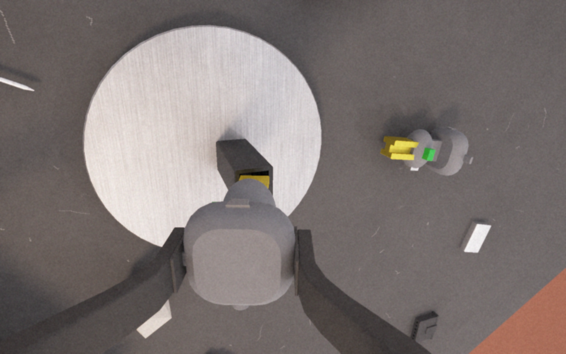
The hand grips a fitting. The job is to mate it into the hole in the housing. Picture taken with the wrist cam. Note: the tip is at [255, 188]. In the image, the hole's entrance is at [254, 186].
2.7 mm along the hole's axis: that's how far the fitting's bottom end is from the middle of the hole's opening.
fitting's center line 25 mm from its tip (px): [249, 215]
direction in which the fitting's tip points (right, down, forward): [0.01, -0.35, 0.94]
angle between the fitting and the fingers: 0°
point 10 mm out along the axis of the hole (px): [261, 195]
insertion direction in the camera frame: [-0.35, -0.36, 0.86]
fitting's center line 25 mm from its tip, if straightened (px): [274, 215]
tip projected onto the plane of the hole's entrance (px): [253, 185]
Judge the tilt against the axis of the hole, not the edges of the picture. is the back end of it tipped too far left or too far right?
left
